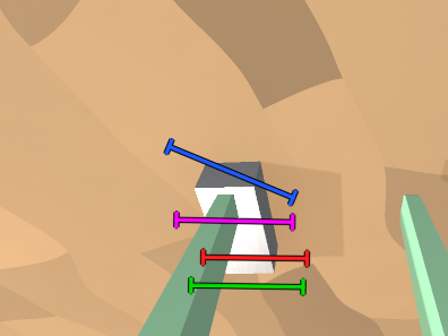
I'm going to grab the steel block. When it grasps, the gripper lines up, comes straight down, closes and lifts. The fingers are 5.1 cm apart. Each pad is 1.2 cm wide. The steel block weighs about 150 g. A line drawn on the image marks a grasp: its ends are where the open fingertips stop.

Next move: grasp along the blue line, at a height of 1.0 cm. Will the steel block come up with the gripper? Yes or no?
No
